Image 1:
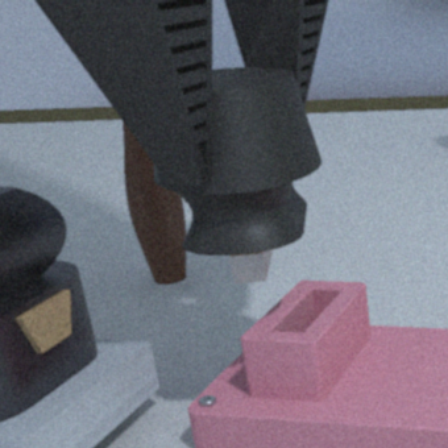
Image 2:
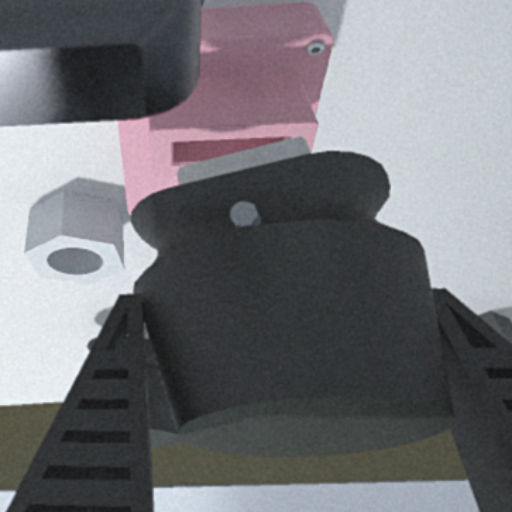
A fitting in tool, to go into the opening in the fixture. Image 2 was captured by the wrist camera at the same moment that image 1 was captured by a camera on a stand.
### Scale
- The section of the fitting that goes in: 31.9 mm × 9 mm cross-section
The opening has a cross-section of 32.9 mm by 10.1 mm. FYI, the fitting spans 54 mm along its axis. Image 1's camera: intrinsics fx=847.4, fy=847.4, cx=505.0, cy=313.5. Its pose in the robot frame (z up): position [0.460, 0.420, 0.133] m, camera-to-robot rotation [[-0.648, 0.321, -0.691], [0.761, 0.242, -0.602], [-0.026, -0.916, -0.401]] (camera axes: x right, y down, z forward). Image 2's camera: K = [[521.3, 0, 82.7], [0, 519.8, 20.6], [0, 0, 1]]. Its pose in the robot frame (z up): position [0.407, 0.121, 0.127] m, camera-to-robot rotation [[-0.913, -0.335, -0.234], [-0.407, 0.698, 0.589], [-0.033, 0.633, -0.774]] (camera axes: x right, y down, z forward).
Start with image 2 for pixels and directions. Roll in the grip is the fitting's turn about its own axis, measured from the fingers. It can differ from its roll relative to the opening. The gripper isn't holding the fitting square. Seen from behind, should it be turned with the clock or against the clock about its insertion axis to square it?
It should be turned with the clock.
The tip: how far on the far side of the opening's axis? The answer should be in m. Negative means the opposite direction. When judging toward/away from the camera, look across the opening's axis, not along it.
-0.0142
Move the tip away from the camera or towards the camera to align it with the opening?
away
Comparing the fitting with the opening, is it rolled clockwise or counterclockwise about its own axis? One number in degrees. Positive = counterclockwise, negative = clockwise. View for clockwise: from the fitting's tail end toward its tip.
20
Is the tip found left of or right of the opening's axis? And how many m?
0.0024 m right
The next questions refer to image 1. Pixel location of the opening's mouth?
(307, 308)
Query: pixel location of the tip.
(255, 264)
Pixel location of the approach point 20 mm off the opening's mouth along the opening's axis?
(299, 245)
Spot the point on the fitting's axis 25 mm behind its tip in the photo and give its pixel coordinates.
(242, 182)
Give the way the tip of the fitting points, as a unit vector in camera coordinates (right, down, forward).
[0.03, 0.92, 0.40]
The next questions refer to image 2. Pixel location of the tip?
(242, 161)
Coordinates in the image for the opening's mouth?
(230, 151)
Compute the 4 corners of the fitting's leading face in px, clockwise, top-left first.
(179, 167), (300, 136), (308, 156), (190, 184)
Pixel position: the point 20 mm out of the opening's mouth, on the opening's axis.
(245, 215)
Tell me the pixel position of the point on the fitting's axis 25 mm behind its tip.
(266, 260)
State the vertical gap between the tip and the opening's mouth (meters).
0.0138
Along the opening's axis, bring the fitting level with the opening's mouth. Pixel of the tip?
(232, 118)
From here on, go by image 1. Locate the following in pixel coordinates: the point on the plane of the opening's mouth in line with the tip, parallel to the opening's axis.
(261, 306)
